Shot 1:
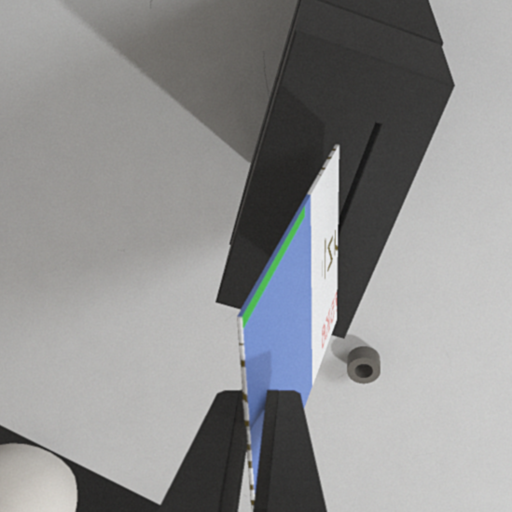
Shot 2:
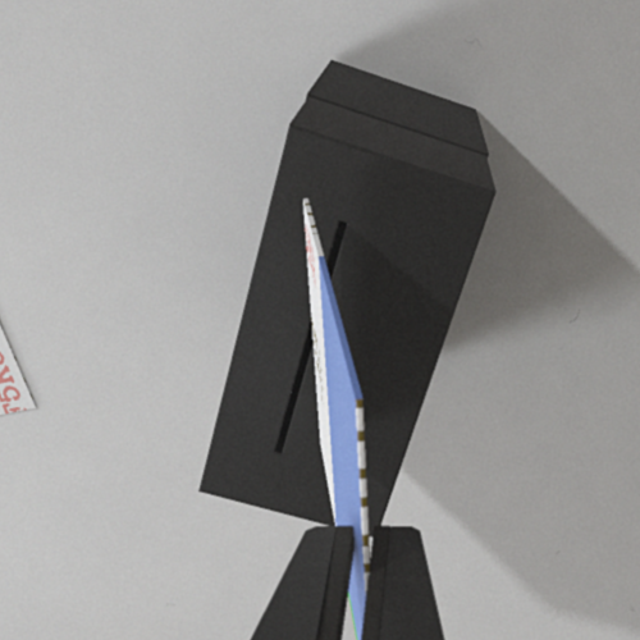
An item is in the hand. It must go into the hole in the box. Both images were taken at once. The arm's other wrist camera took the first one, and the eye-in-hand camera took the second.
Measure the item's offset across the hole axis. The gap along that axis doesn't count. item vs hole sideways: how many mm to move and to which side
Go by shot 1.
2 mm, right
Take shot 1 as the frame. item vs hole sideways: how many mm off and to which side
2 mm, left
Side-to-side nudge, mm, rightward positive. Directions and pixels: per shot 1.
2 mm
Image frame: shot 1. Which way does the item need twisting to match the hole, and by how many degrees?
Clockwise, 18°
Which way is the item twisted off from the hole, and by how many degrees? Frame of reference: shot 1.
Counterclockwise, 18°
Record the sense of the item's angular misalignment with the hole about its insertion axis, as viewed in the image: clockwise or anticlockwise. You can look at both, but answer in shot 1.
anticlockwise
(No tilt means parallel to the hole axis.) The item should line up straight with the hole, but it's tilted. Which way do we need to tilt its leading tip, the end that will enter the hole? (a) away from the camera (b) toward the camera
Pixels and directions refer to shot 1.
b
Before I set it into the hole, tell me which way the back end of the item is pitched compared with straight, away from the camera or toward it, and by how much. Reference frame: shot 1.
Toward the camera by 3°
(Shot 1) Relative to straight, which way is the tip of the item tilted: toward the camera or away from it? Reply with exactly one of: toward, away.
away
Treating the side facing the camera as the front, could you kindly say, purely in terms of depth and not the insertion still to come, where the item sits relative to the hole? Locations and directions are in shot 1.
Behind it
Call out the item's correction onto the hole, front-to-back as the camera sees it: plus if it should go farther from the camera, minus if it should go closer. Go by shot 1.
-5 mm
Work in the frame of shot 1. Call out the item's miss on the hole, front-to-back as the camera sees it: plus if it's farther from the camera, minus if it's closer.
+5 mm
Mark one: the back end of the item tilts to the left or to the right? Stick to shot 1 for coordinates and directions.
left
